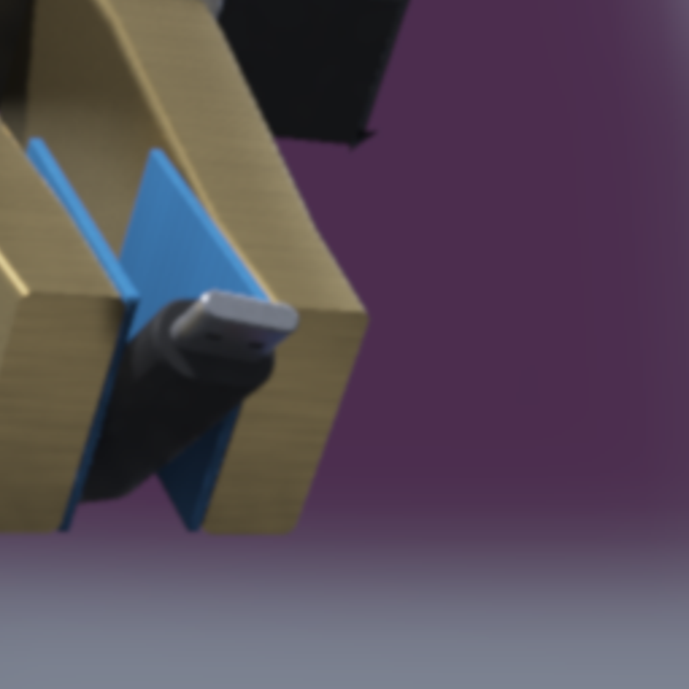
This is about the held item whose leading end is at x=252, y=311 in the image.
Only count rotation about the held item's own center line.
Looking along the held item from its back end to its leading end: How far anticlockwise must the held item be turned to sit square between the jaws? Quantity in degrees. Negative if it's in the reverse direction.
-10
